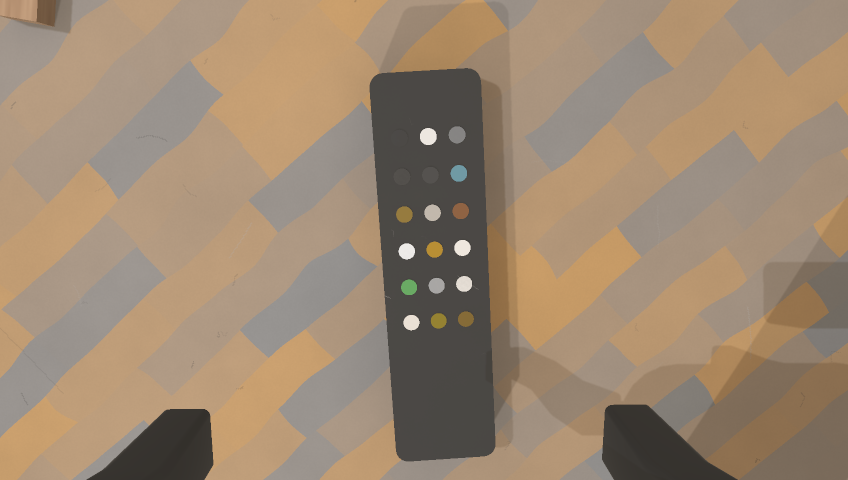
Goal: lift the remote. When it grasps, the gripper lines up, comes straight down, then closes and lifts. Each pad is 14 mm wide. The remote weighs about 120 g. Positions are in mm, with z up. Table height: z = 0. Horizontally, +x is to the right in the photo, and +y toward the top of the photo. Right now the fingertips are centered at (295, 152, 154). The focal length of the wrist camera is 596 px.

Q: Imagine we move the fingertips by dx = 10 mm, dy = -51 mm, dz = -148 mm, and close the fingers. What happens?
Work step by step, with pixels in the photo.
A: Open fingertips: (343, 377) and (517, 375)
Their height above the table: 6 mm
Way in: clear.
The fingers overlap it by 12 mm from their tips.
Width at the pads: 45 mm
Once gripped, the pads press on it head-on.
Weight: about 120 g
Center of mass: (435, 271), 52 mm horizontally from the middle of where it's gripped
The pads can hold that.
Answer: It's held firmly, and lifts cleanly.
